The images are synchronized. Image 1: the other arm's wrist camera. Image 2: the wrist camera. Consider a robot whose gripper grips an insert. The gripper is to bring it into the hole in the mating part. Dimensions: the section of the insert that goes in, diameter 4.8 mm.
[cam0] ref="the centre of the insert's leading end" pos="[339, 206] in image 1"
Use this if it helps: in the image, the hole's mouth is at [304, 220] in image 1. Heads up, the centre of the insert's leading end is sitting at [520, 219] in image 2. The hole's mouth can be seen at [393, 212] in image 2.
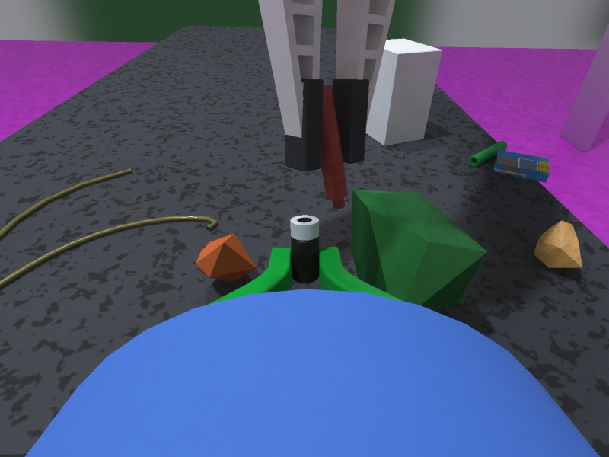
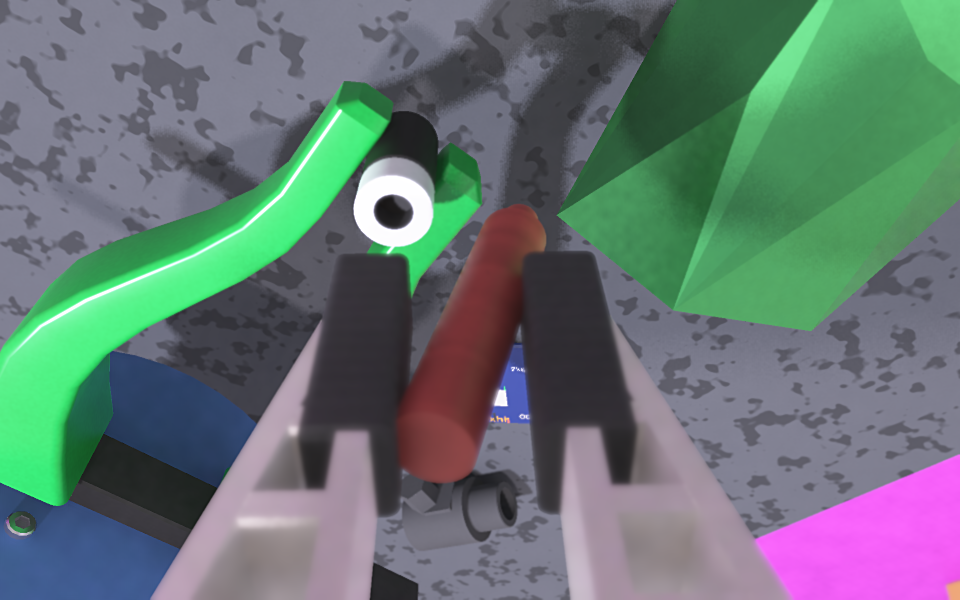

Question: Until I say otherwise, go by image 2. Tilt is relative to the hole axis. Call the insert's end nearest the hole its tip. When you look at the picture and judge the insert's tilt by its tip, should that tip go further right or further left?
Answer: The tip should go further left.

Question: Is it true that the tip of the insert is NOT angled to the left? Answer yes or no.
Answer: yes
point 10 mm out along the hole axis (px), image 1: [304, 193]
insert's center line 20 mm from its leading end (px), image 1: [330, 157]
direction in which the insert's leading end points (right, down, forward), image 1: [0.20, 0.85, 0.48]
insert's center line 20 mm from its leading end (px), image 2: [488, 301]
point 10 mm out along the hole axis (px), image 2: [387, 250]
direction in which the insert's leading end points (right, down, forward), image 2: [0.22, -0.54, 0.82]
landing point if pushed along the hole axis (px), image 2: [519, 213]
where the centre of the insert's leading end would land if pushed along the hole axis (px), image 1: [339, 210]
